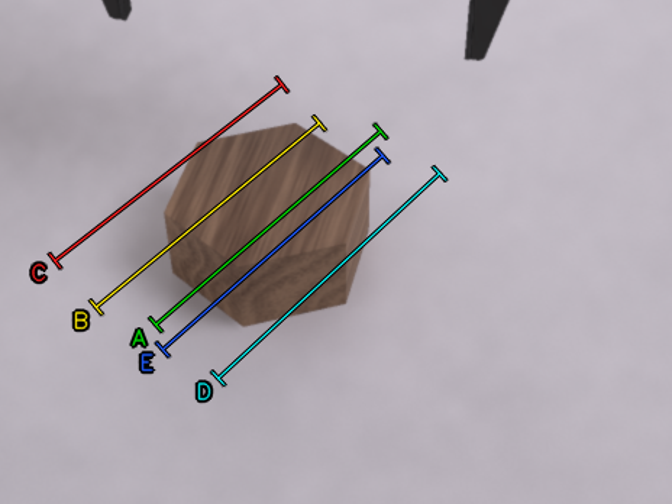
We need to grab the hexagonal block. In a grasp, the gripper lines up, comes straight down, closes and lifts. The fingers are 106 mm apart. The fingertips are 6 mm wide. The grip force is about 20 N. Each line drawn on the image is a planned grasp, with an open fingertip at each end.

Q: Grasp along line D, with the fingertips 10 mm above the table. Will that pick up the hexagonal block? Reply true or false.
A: false
